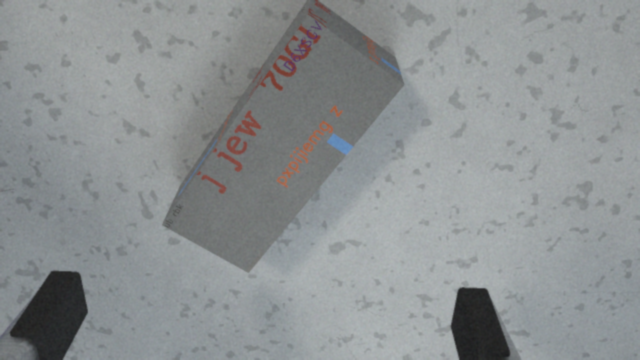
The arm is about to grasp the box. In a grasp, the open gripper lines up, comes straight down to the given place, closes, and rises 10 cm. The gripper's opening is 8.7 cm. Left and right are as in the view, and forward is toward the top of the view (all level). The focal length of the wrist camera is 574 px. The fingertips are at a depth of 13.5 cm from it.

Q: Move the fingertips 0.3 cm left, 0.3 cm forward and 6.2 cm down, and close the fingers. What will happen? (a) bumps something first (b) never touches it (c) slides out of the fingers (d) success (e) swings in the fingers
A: d
